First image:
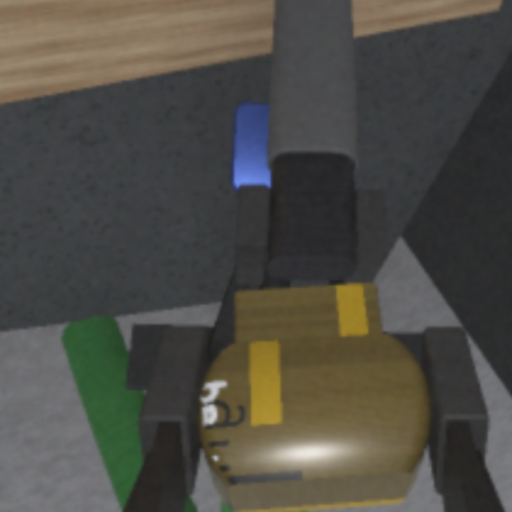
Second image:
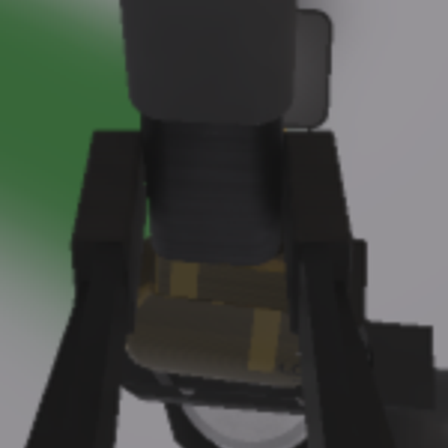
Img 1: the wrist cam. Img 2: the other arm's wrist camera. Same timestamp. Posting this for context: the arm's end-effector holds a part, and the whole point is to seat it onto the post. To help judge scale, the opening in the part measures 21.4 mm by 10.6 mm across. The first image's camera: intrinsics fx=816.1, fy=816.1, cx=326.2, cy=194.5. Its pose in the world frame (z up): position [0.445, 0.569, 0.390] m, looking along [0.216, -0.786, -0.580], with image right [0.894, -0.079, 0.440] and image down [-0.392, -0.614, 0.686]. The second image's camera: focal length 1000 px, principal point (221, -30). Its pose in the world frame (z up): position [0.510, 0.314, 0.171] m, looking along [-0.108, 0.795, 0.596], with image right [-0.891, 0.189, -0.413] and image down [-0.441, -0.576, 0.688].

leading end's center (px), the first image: (306, 307)
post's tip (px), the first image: (312, 268)
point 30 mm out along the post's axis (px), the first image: (311, 393)
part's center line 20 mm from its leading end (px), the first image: (313, 406)
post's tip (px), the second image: (215, 238)
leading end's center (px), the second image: (233, 230)
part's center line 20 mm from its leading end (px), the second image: (226, 297)
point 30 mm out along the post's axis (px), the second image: (218, 351)
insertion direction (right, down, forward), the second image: [-0.02, -0.81, -0.58]
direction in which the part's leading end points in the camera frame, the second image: [0.05, -0.81, -0.59]
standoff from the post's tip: 21 mm
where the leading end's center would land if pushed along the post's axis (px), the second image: (232, 149)
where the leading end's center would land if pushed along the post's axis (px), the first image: (307, 217)
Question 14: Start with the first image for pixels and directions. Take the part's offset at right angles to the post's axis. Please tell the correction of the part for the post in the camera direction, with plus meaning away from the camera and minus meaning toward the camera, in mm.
+19 mm
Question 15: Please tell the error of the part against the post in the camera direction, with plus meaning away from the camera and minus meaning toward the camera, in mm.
-19 mm
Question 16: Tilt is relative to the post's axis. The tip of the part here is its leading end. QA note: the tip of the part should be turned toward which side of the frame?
Right
